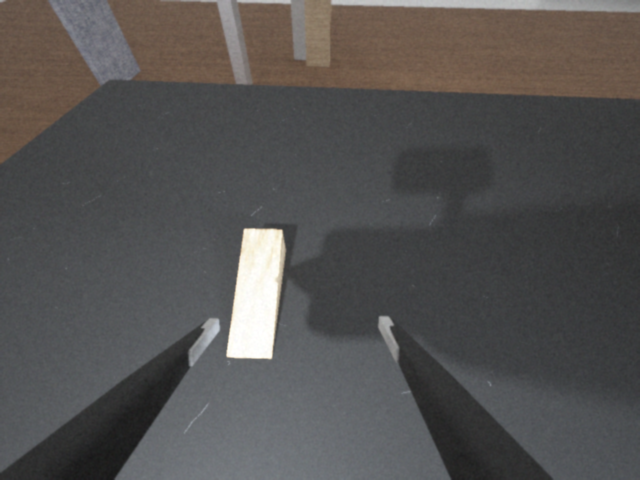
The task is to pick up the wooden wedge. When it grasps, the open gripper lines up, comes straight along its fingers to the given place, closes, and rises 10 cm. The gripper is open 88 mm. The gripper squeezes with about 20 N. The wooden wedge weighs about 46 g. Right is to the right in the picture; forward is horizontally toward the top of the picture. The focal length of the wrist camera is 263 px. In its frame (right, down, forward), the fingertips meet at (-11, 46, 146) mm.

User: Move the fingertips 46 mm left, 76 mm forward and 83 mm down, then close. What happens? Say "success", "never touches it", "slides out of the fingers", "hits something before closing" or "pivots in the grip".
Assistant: success
